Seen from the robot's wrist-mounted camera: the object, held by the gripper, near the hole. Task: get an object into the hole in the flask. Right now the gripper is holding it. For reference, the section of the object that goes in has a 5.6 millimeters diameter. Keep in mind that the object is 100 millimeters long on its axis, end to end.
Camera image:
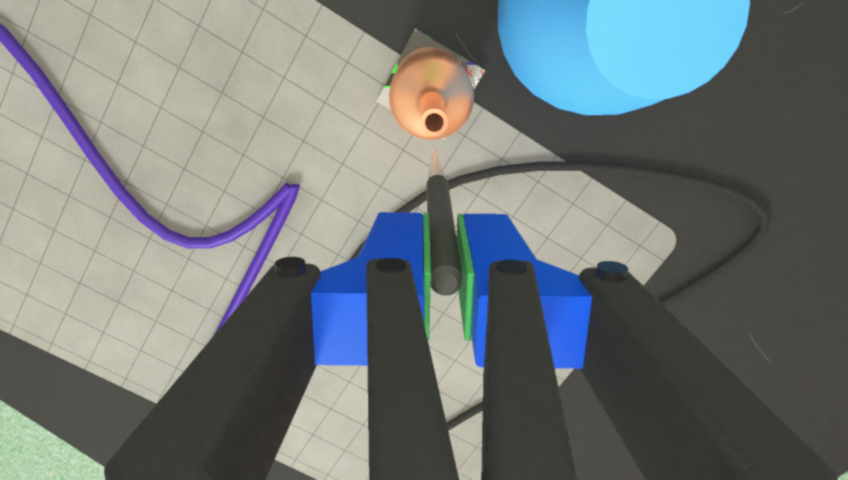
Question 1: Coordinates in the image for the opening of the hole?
(434, 122)
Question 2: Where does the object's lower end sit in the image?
(434, 151)
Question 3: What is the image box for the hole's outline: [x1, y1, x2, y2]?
[424, 112, 443, 131]
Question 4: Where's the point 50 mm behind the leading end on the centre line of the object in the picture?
(438, 197)
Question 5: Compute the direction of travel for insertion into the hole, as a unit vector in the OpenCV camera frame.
[0.00, -0.36, 0.93]
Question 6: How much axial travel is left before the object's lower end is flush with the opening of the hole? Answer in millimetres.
Hard to tell from nearly end-on: about 0 to 15 mm. A look from the side would settle it.
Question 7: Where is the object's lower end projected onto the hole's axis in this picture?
(434, 123)
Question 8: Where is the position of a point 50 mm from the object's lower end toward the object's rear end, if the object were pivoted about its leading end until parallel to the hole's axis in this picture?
(438, 197)
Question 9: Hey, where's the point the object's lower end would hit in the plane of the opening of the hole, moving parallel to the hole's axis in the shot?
(434, 149)
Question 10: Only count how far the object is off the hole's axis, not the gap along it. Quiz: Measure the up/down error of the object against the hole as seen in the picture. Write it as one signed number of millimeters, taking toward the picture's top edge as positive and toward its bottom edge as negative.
-9 mm
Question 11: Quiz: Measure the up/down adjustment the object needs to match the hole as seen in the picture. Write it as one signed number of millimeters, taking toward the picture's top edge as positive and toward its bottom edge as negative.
+9 mm
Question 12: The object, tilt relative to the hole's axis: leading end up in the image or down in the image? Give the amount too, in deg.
0°
